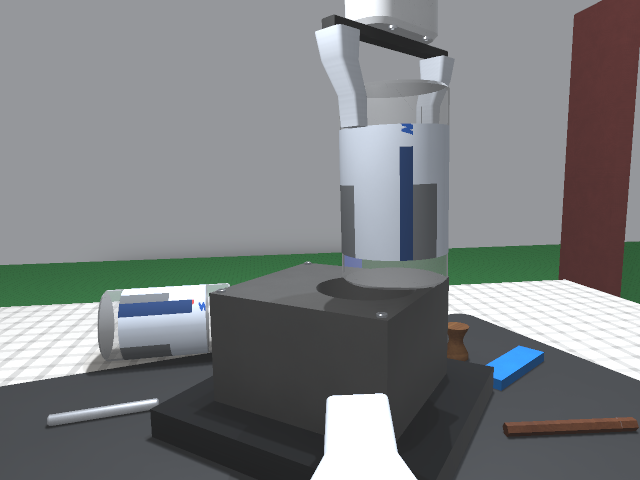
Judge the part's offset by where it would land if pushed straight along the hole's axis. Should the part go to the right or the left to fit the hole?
It should go to the left.
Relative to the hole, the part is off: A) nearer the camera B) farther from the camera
A
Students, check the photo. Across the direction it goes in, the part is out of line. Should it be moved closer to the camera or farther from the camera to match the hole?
Farther
